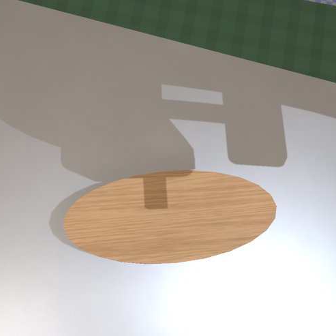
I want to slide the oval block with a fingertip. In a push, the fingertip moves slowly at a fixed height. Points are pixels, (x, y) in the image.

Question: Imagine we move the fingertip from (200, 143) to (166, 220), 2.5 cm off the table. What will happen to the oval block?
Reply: It slides along with almost no turn.

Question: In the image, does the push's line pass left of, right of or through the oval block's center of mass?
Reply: Through it

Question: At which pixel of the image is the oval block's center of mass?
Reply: (166, 219)

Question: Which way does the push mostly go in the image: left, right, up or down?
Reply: down
